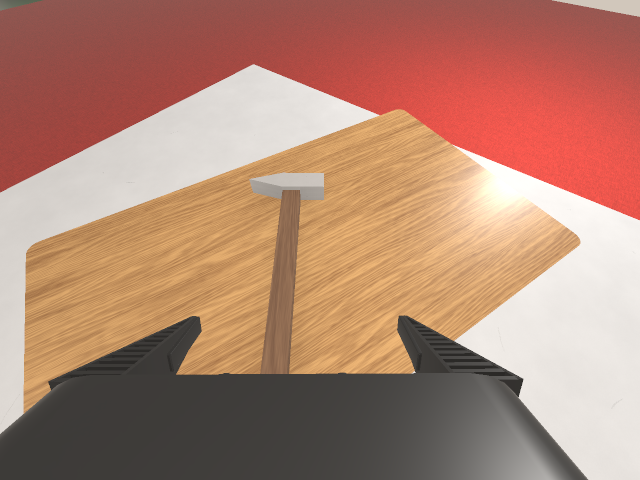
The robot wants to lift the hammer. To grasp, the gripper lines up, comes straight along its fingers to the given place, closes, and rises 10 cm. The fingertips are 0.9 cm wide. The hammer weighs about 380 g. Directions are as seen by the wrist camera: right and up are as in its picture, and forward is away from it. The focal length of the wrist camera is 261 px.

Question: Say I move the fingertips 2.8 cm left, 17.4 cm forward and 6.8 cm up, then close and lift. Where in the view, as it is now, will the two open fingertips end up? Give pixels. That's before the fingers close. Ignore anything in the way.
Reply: (243, 220) and (331, 220)

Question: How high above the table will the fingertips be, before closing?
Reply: 0.7 cm

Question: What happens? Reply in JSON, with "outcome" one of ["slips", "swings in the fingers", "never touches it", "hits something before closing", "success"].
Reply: {"outcome": "success"}

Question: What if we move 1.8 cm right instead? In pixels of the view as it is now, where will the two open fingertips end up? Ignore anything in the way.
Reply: (235, 323) and (431, 322)

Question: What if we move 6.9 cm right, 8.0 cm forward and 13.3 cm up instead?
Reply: (327, 133) and (452, 133)
